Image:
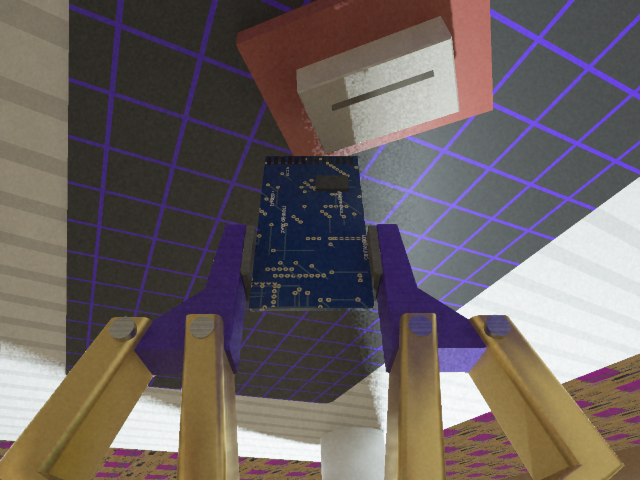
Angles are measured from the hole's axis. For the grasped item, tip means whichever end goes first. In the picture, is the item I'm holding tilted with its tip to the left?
No

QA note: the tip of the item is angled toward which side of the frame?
Right

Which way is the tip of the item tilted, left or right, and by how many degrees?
Right, 2 degrees

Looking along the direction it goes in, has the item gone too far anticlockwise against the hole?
No

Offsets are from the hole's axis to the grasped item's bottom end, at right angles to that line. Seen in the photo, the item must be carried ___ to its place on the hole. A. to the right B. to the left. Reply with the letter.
A

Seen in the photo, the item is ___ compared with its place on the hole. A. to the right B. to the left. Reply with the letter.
B

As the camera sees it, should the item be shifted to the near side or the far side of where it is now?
the near side

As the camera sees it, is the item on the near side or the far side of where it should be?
the far side

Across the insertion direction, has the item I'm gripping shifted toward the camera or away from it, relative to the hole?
It has shifted away from the camera.
